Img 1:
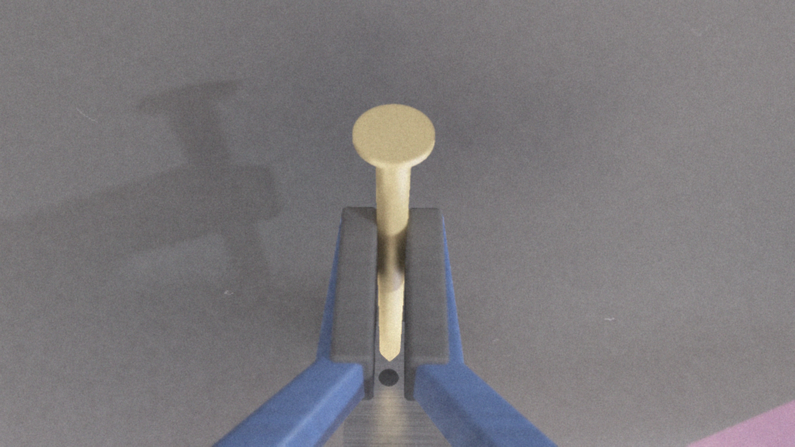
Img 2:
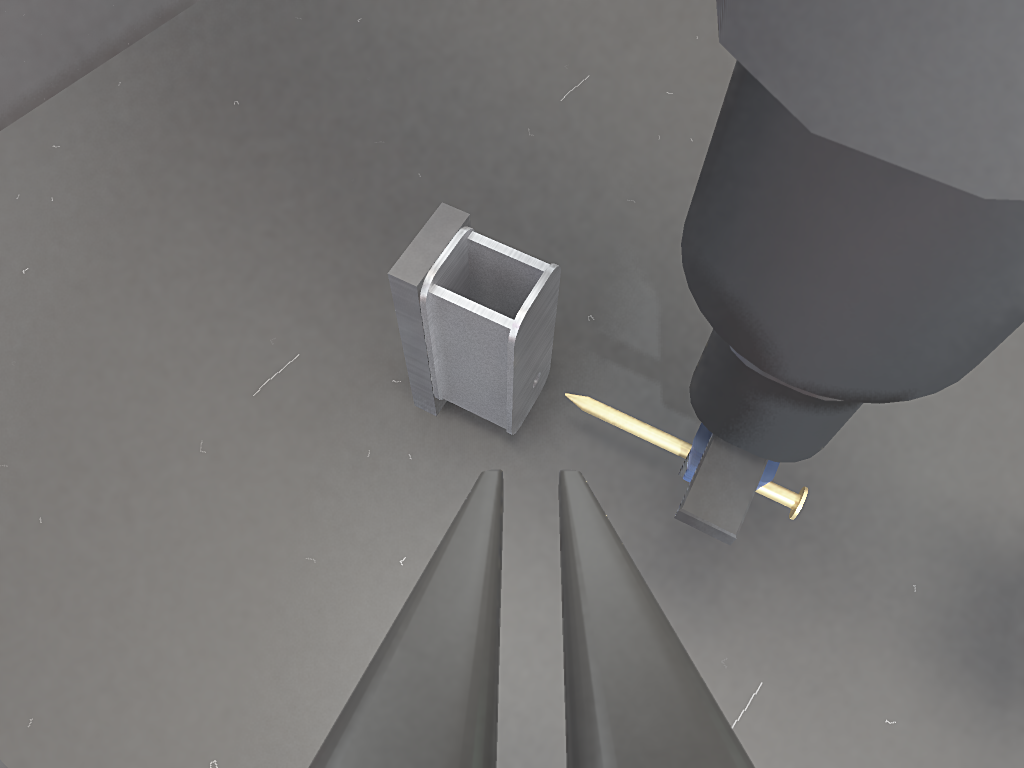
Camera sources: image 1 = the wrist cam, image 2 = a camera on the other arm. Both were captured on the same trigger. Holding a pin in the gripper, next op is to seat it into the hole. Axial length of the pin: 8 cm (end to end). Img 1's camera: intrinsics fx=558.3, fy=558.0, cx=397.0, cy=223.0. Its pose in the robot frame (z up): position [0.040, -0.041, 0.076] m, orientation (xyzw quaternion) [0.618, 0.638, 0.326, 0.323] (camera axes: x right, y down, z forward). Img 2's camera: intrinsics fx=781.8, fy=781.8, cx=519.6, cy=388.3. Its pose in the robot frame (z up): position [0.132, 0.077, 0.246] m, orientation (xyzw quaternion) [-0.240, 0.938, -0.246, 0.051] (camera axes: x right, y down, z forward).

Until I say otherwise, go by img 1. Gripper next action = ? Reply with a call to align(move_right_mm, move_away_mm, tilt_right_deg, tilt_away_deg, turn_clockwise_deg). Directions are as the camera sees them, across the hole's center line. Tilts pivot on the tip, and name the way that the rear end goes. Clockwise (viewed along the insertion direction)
align(-0.2, -0.3, 0, 0, 0)
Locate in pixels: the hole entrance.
(388,376)
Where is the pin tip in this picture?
(389,359)
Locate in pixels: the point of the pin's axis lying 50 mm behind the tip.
(391,252)
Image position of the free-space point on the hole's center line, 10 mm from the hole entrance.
(388,361)
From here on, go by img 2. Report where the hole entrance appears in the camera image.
(536,379)
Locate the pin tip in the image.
(565,394)
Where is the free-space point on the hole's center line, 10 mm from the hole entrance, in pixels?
(564,392)
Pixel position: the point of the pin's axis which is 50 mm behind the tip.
(708,461)
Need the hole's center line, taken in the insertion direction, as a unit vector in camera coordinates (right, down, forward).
[-0.88, -0.42, 0.21]
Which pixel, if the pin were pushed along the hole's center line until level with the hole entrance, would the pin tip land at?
(536,380)
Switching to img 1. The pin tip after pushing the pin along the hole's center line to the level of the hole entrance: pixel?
(389,375)
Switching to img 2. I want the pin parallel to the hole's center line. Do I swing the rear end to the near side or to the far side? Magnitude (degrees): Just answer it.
0 deg
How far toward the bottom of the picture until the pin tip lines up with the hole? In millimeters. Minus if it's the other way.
-0.3
